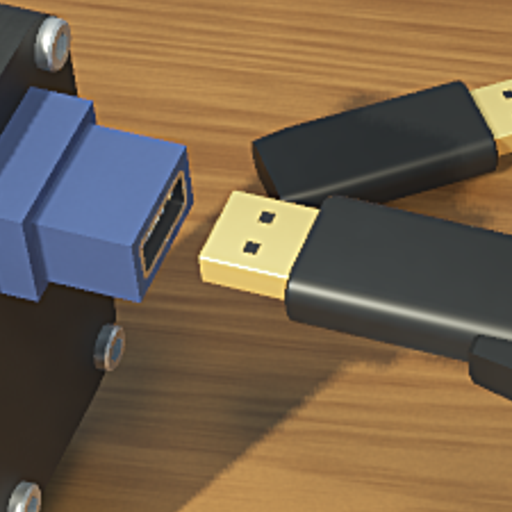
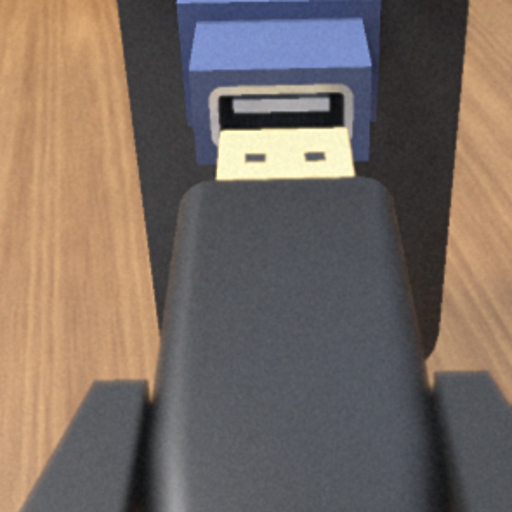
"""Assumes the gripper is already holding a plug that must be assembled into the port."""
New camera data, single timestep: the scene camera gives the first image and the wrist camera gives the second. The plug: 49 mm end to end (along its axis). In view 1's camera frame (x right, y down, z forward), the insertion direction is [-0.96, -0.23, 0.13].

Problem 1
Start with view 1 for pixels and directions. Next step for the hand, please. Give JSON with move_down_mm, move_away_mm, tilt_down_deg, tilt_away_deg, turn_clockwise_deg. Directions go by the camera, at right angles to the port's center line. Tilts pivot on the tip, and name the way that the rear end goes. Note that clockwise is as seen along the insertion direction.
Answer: {"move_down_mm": 0.2, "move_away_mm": -0.1, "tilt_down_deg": 0, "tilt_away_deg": 0, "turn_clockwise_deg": 0}
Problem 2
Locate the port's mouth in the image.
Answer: x=163, y=224
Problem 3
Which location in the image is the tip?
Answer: x=217, y=235
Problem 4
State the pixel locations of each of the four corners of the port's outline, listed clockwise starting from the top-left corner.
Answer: x=180, y=174, x=184, y=202, x=146, y=274, x=141, y=245
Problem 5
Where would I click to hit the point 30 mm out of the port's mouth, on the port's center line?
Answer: x=392, y=278
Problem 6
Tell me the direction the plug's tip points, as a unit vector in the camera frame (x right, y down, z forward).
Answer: [-0.97, -0.23, 0.13]
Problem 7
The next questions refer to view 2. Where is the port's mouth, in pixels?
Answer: x=281, y=117
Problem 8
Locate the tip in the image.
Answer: x=285, y=150
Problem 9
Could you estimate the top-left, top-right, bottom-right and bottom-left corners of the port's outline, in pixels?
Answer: x=217, y=94, x=344, y=91, x=344, y=138, x=220, y=141
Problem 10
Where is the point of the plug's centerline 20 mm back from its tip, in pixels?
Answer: x=288, y=269
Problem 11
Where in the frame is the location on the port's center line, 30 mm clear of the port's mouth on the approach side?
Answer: x=285, y=293
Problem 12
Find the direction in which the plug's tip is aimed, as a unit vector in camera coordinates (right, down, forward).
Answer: [-0.03, -0.60, 0.80]
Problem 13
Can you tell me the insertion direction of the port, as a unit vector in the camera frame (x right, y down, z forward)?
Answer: [-0.03, -0.60, 0.80]
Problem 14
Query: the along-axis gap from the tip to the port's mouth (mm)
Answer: 7.0
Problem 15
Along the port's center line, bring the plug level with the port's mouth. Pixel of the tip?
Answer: x=284, y=116
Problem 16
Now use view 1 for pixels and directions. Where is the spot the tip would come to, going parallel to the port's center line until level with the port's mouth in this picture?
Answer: x=164, y=222
